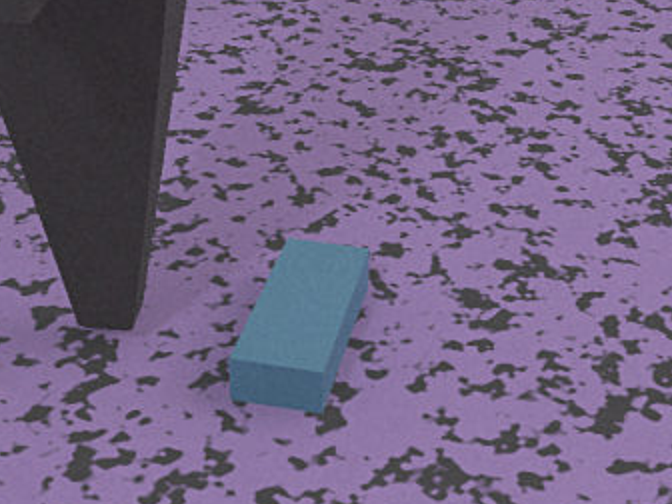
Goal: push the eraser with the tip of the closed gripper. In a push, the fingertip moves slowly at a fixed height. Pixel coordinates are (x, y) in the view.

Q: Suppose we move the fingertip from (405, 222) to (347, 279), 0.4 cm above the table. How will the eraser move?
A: It slides along with almost no turn.
